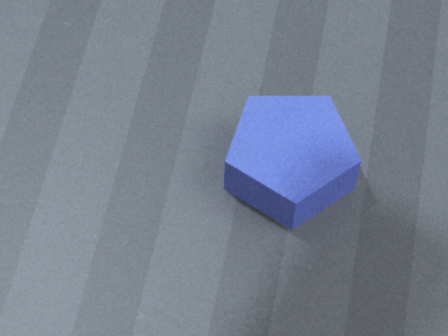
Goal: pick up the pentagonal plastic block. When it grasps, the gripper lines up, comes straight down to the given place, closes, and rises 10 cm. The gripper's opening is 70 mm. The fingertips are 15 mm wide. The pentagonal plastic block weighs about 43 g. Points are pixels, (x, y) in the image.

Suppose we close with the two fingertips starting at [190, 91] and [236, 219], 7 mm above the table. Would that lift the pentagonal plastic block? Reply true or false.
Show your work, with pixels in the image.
Way in: clear.
The fingers overlap it by 15 mm from their tips.
They only catch its edge, so the first finger pushes it aside.
Answer: false
